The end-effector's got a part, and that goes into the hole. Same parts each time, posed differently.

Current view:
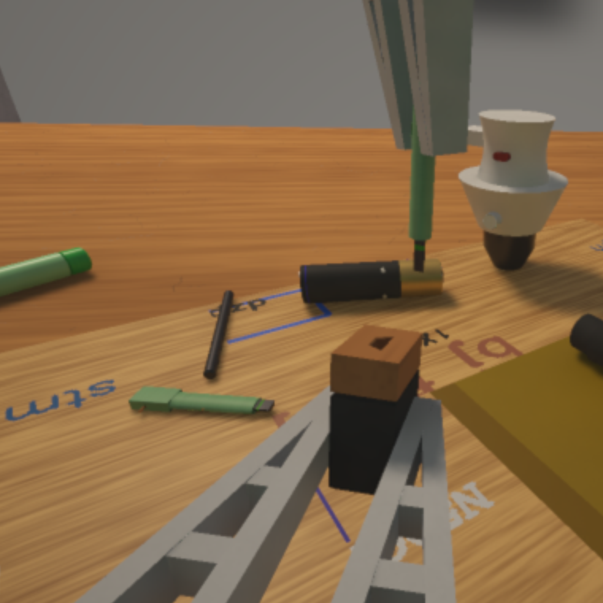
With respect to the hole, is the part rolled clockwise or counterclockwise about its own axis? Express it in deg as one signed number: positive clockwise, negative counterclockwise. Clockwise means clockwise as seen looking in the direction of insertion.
-12

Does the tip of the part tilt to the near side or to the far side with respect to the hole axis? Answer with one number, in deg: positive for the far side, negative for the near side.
1

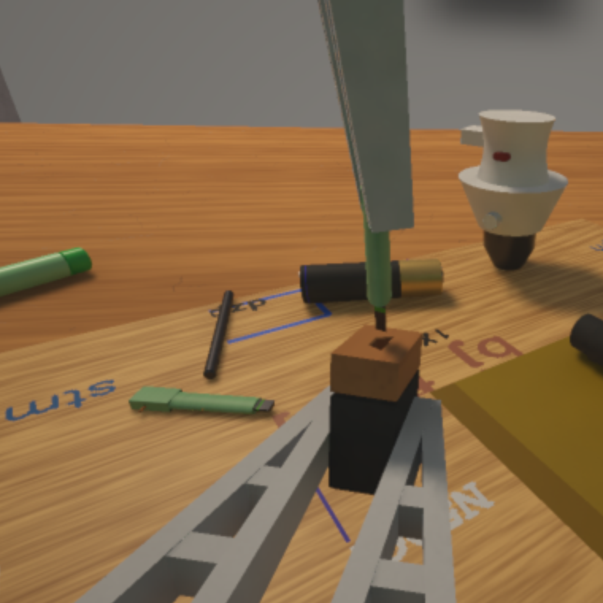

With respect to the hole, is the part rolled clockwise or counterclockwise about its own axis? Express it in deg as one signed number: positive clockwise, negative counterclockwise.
-18

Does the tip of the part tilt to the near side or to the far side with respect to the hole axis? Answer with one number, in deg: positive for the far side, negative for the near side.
12

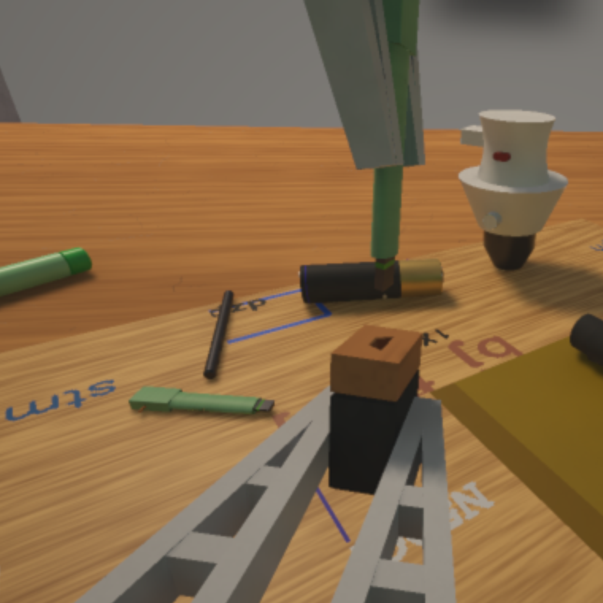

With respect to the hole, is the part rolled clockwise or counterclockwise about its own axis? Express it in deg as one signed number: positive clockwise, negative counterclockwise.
0

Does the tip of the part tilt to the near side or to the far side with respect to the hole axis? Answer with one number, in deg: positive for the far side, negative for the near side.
0

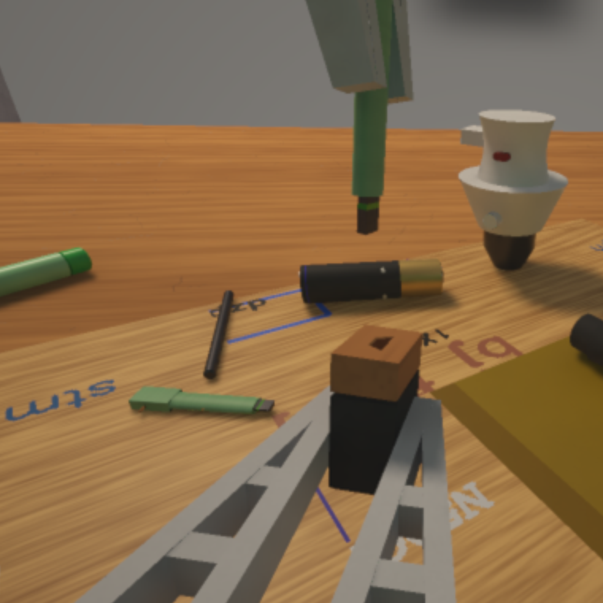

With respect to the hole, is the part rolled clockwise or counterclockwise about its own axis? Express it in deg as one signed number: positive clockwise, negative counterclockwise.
0

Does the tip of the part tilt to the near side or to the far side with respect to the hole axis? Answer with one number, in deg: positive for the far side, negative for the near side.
0

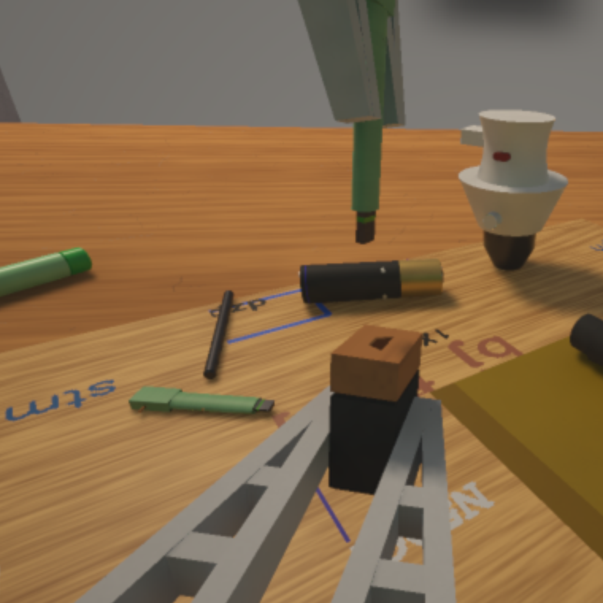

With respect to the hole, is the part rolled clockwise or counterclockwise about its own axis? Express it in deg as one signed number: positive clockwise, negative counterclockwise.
0

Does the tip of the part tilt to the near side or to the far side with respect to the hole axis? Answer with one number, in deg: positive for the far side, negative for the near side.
0

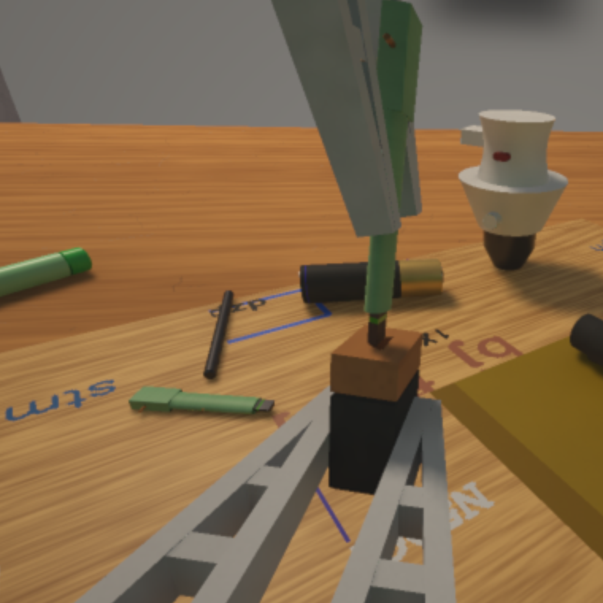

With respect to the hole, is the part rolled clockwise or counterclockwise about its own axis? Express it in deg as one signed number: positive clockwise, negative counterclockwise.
-3

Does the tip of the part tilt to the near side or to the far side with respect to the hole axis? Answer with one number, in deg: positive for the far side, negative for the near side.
-6

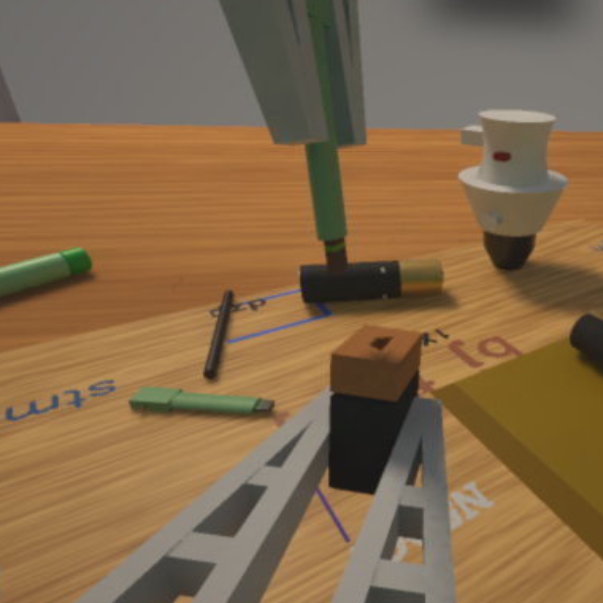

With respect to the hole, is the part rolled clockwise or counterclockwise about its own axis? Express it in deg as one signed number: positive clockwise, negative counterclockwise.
-3

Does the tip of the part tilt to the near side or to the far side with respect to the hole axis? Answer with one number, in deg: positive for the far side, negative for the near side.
-2

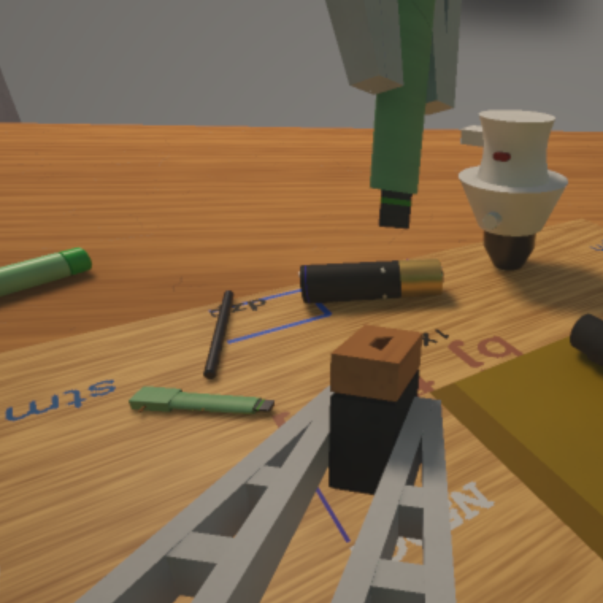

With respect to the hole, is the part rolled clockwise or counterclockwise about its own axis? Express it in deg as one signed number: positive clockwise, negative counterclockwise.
40

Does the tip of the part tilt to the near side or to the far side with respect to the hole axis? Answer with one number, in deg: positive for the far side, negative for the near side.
-5
